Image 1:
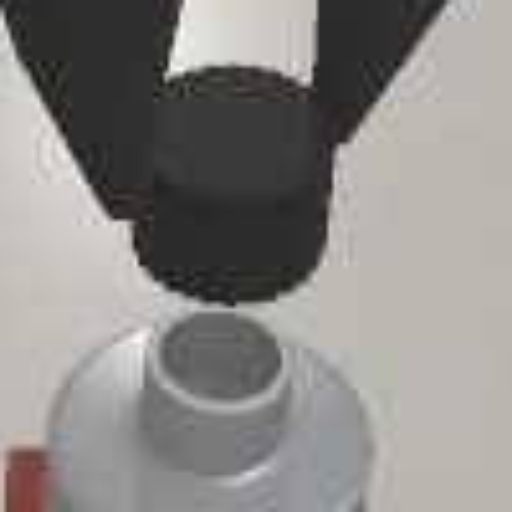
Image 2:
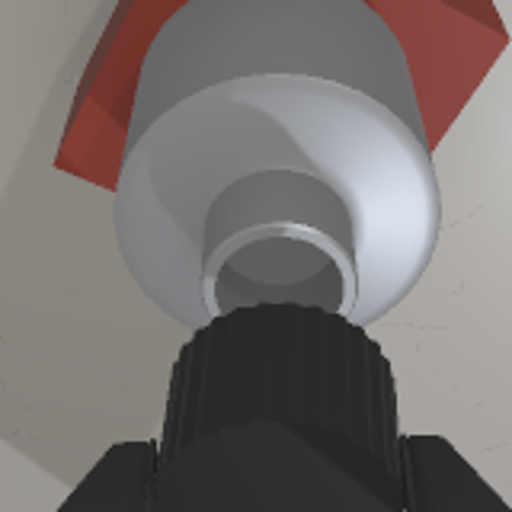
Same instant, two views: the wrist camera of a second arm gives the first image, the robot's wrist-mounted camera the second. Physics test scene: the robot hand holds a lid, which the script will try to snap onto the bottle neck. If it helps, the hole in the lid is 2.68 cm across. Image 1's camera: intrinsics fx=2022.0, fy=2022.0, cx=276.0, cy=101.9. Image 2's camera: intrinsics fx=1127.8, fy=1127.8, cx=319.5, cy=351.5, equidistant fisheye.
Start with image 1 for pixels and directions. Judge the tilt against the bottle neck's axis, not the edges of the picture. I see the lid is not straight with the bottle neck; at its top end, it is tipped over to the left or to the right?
It is tipped to the left.
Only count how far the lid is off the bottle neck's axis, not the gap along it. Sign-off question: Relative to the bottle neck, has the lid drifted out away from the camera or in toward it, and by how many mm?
Out away from the camera, 1.5 mm
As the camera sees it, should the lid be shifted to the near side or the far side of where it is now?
the near side
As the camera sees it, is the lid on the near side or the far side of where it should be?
the far side
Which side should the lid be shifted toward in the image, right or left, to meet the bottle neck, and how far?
Right, 1.1 mm
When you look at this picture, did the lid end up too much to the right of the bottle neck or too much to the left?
left
